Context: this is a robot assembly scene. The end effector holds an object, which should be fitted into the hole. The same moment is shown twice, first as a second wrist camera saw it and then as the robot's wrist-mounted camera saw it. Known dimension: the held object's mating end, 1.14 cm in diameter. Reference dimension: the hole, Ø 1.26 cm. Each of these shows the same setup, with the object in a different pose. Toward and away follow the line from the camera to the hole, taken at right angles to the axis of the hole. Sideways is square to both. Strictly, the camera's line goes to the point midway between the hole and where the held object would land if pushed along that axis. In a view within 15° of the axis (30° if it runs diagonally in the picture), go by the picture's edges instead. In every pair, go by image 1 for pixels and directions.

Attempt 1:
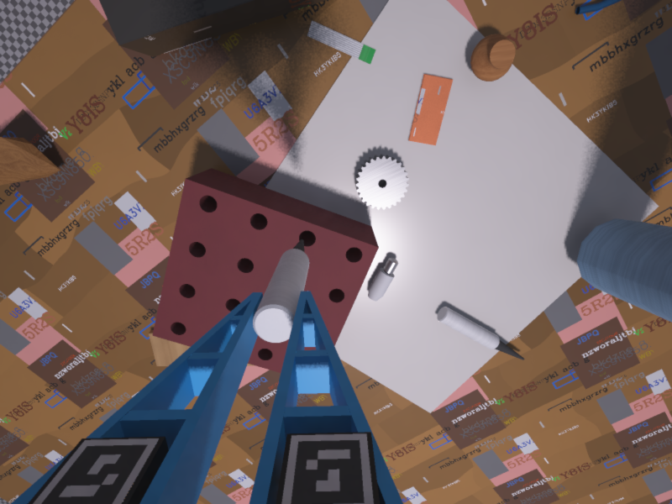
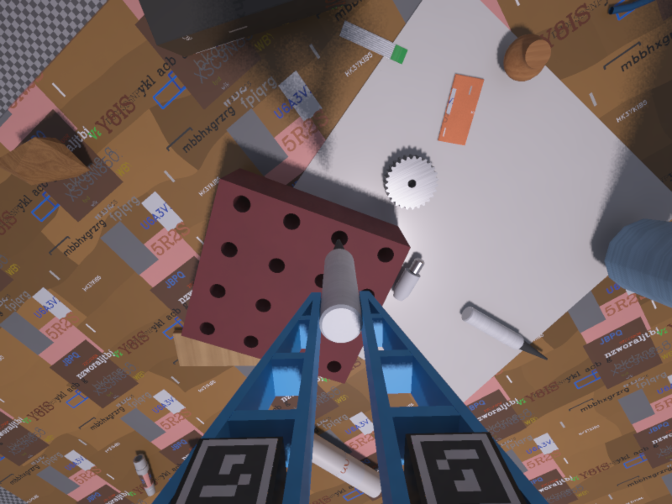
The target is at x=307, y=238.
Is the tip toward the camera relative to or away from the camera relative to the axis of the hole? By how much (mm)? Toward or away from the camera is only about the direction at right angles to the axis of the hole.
toward, 8.3 mm

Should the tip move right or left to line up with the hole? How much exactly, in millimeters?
right, 3.2 mm

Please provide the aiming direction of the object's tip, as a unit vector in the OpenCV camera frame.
[0.00, -0.32, 0.95]

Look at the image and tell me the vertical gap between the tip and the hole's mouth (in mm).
30.0 mm

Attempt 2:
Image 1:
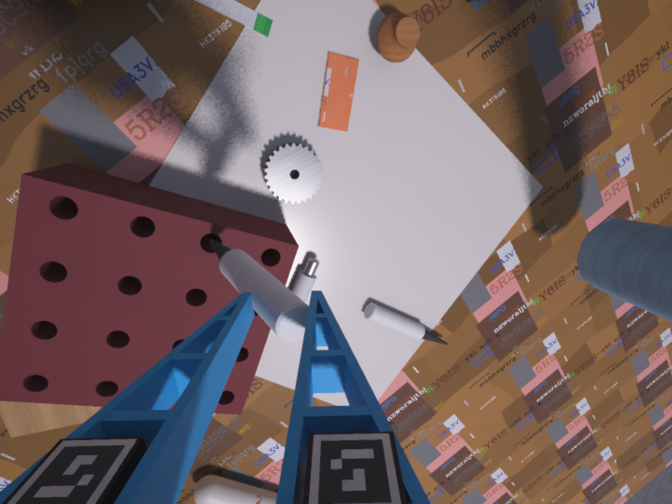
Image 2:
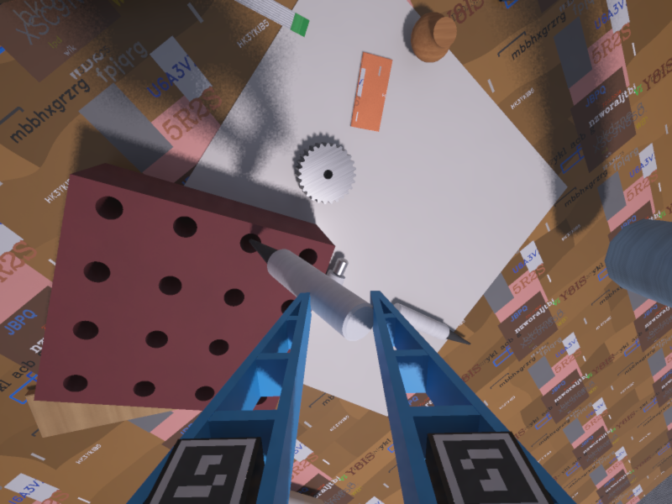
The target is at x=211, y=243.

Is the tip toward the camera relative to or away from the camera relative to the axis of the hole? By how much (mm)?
toward, 1.8 mm

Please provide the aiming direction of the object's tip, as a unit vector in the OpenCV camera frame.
[-0.58, -0.31, 0.76]

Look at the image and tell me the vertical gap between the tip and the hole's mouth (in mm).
0.5 mm

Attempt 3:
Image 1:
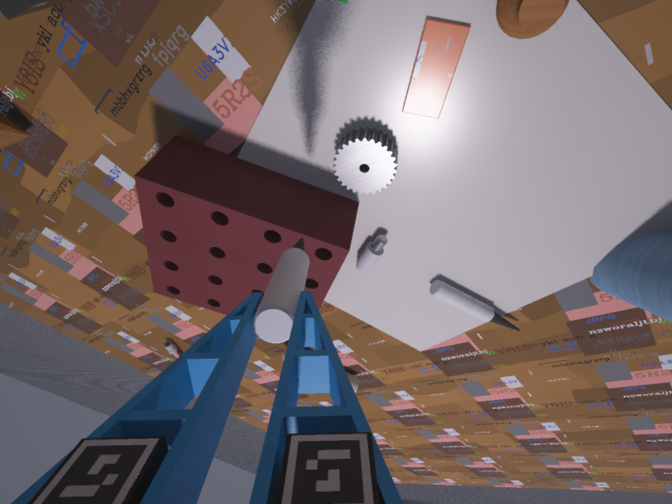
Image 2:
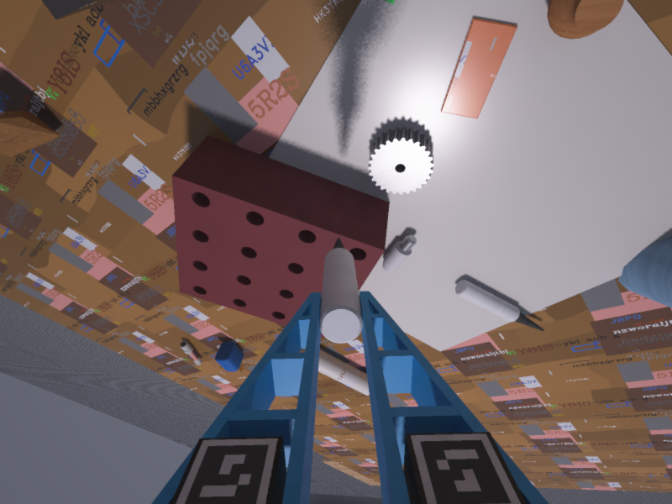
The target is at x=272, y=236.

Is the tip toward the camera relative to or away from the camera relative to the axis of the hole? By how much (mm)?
toward, 15.9 mm

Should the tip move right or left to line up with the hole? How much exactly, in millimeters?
left, 18.8 mm

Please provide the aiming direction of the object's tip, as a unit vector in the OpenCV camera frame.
[0.00, -0.33, 0.94]

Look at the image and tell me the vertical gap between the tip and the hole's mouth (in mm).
7.3 mm

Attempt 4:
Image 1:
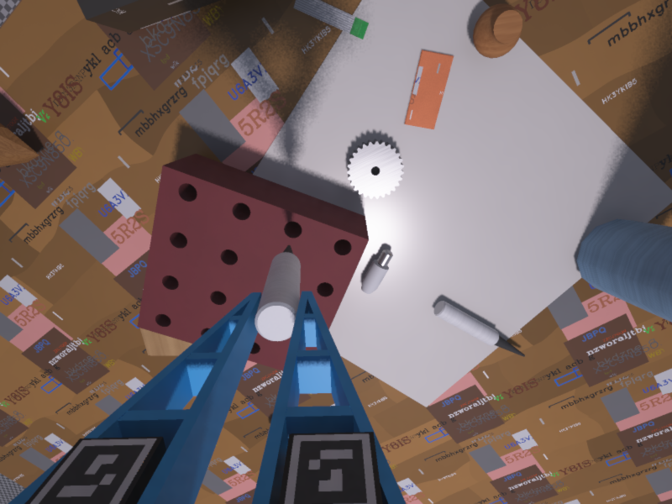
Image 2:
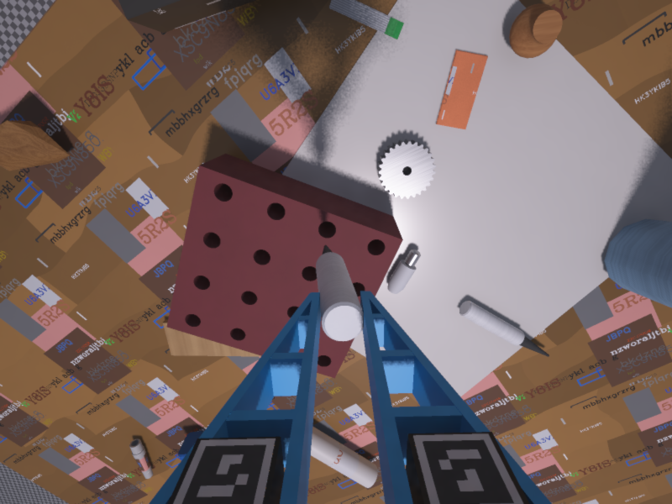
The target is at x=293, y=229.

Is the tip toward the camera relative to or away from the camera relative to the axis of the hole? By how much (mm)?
away, 4.0 mm

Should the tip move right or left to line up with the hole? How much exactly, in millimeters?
left, 1.7 mm

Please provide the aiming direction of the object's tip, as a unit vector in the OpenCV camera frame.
[-0.09, -0.27, 0.96]

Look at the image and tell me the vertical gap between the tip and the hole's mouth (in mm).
19.7 mm

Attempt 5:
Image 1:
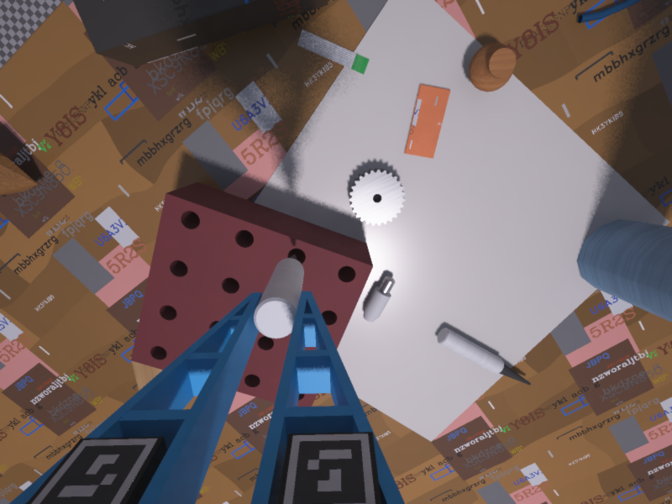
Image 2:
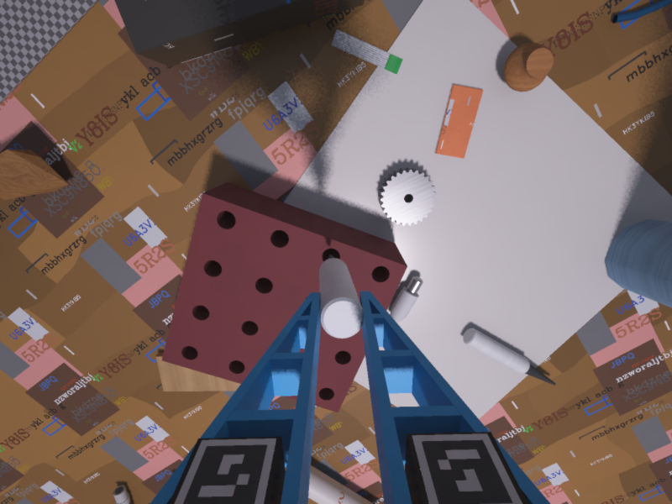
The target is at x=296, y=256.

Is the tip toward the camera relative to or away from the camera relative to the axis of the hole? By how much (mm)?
toward, 4.1 mm

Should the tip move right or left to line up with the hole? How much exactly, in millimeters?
right, 1.6 mm

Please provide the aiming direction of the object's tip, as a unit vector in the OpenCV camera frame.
[-0.06, -0.20, 0.98]

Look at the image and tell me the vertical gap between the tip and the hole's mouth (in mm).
10.8 mm
